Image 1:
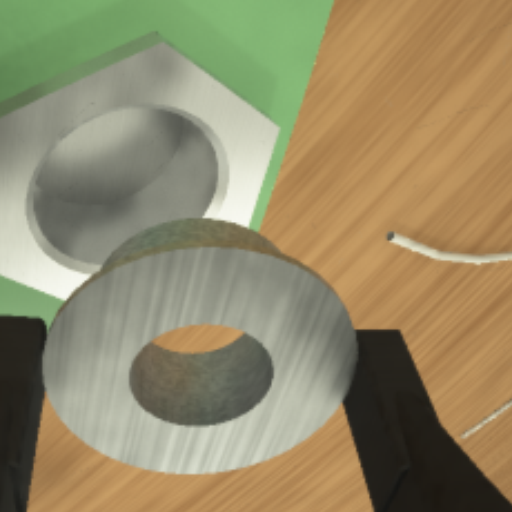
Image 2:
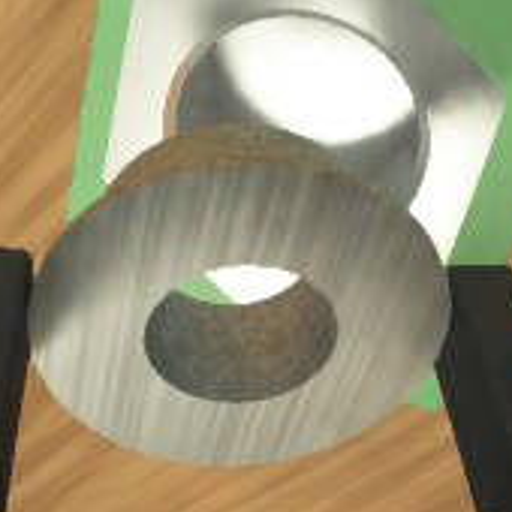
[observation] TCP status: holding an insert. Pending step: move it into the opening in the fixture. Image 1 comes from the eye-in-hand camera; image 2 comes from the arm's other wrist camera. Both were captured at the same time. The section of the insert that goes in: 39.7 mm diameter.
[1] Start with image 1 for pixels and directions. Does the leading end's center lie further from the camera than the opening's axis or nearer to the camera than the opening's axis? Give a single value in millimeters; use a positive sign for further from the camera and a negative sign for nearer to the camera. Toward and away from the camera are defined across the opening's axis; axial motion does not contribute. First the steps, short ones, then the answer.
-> Image 1: leading end at [195, 306], opening at [130, 197]
Image 2: leading end at [232, 241], opening at [293, 141]
Let g be the gap along the axis, d the offset away from image 1's camera, and s the offset to the right in image 1
s ≈ 2.4 mm
In image 1 it looks 24.0 mm out along the axis: 0.64 g + 0.77 d - 0.01 s = 24.0
In image 2 it looks 16.5 mm out along the axis: 0.43 g - 0.73 d + 0.53 s = 16.5
Solving: g = 36.7 mm, d = 0.7 mm
Answer: +0.7
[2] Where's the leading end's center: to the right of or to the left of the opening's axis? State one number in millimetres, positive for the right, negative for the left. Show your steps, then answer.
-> Leading end at [195, 306], opening at [130, 197]
Gap along the axis ≈ 36.5 mm
Pushed straight in, it lands at [141, 196]
Its miss has a component of 10.5 px to the right
Scale that way ≈ 4.33 px/mm
Offset = 10.5 / 4.33 = 2.4 mm
Answer: +2.4
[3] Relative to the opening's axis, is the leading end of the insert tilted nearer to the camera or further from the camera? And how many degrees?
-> Further, 13°
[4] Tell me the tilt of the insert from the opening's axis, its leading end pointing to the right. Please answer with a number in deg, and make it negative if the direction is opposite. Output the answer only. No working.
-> +13
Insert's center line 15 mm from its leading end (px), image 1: [199, 360]
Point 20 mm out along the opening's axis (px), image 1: [156, 253]
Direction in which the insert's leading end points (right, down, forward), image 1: [-0.02, -0.49, 0.87]
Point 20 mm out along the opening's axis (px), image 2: [272, 192]
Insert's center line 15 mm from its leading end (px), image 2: [239, 314]
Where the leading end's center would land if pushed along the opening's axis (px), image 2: [279, 139]
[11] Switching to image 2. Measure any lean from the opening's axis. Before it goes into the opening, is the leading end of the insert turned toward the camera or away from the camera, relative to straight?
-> toward
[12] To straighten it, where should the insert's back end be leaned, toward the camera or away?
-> It should be leaned toward the camera.
